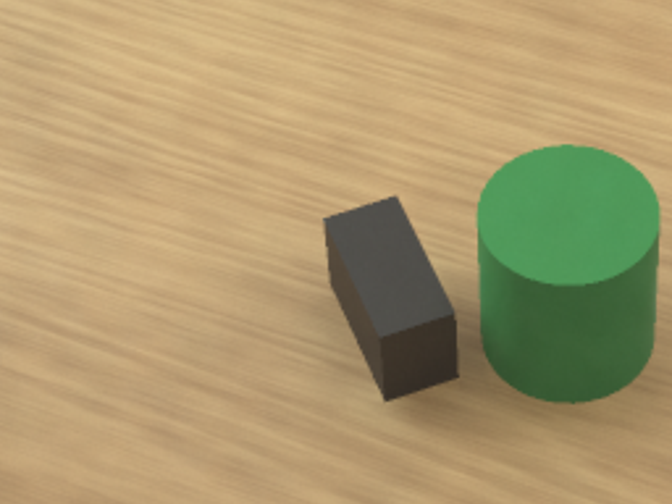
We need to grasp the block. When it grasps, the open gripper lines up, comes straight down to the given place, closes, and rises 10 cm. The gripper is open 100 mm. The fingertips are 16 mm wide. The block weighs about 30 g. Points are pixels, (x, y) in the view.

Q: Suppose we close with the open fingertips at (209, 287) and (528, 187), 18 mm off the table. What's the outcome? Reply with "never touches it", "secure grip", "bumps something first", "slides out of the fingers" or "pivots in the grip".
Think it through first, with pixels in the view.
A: Way in: clear.
The fingers overlap it by 12 mm from their tips.
Width at the pads: 22 mm
Once gripped, the pads press on it head-on.
Weight: about 30 g
Center of mass: (390, 297), 20 mm horizontally from the middle of where it's gripped
The pads can hold that.
Answer: secure grip
